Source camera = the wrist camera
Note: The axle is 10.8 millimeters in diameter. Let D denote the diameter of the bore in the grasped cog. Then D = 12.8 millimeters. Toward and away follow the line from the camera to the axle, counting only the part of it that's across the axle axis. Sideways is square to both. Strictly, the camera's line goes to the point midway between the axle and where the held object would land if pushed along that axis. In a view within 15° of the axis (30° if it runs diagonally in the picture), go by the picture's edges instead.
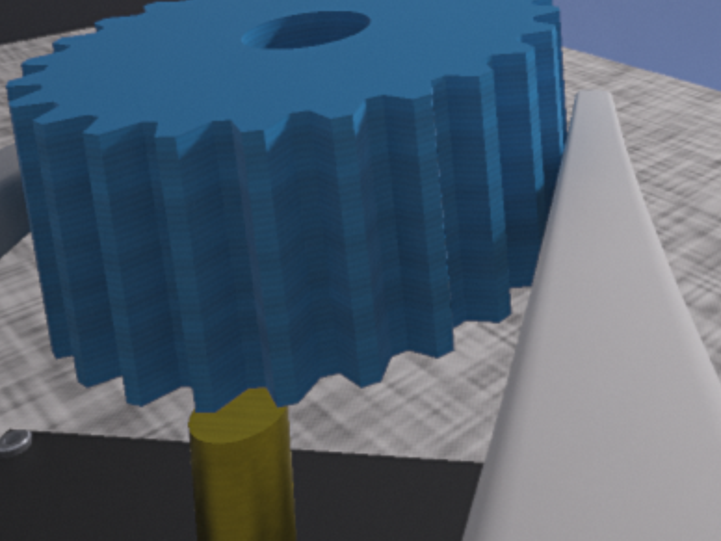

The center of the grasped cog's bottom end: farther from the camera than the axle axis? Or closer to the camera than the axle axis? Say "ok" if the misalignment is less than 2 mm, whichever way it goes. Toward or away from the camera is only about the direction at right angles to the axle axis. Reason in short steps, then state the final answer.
Lower end at (331, 239), axle at (238, 410)
Gap along the axis ≈ 23.9 mm
Pushed straight on, it lands at (341, 439)
Its miss has a component of 54.3 px closer to the camera
Scale that way ≈ 5.64 px/mm
Offset = 54.3 / 5.64 = 9.6 mm
Final answer: closer

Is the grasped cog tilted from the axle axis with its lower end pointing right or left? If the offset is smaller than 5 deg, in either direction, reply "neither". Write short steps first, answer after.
Lower end at (331, 239)
20 mm back along its center line: (311, 63)
If it were straight, that would be at (322, 61)
The difference has a component of 11.2 px left
At about 10.12 px/mm, that's 11.2 / 10.12 = 1.1 mm
Its tail end leans asin(1.1 / 20) = 3° that way, so its lower end points right
Final answer: neither

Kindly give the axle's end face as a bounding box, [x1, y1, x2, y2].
[188, 380, 287, 443]

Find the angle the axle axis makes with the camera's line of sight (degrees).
56 deg
